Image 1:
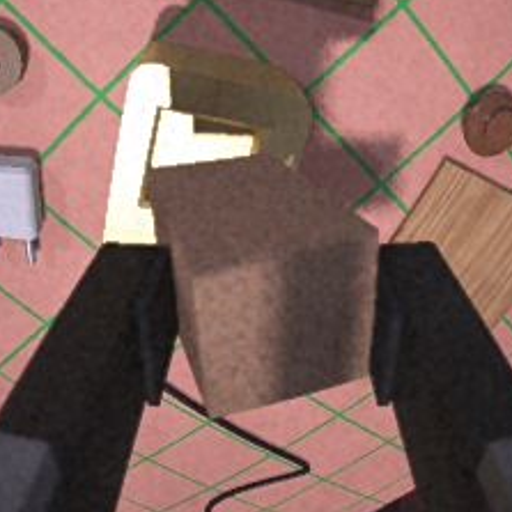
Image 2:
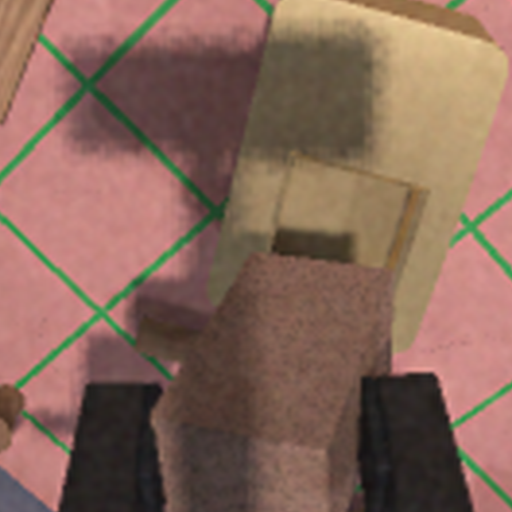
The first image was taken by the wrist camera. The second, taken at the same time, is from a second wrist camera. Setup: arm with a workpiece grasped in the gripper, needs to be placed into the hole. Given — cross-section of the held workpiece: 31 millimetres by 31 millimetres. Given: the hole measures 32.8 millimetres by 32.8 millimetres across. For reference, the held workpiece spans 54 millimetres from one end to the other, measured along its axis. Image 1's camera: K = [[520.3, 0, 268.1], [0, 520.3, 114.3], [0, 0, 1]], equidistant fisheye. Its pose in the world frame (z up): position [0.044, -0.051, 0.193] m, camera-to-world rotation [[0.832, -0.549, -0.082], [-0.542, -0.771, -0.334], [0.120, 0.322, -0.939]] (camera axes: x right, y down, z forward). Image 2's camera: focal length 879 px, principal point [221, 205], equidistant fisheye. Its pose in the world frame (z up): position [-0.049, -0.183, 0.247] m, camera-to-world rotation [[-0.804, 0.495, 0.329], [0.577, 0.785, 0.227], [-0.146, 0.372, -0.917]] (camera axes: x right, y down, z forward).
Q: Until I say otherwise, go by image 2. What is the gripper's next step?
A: Swing the workpiece's rear end 12° to the right and 9° toward the viewer, pivoting on its tip. Twist it 15° clockwise, as seen from its rear end. Move the workpiece 2.8 mm to the right and 3.8 mm toward the viewer. Then guide it straight in.
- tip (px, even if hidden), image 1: [213, 217]
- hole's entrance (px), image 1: [201, 169]
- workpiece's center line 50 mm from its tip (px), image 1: [284, 319]
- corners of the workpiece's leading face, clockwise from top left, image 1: [149, 168], [266, 153], [270, 259], [161, 278]
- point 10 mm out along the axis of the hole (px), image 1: [201, 183]
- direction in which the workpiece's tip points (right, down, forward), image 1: [-0.34, -0.17, 0.93]
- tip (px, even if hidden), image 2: [323, 318]
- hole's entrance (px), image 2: [341, 234]
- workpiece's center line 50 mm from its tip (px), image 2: [248, 480]
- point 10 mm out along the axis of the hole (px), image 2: [340, 251]
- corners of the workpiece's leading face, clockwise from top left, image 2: [255, 252], [392, 270], [388, 379], [263, 359]
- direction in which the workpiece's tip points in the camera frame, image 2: [0.35, -0.48, 0.80]
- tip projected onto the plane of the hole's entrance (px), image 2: [329, 247]
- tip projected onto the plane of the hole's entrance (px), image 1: [210, 159]

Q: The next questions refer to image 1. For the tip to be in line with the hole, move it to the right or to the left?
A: left
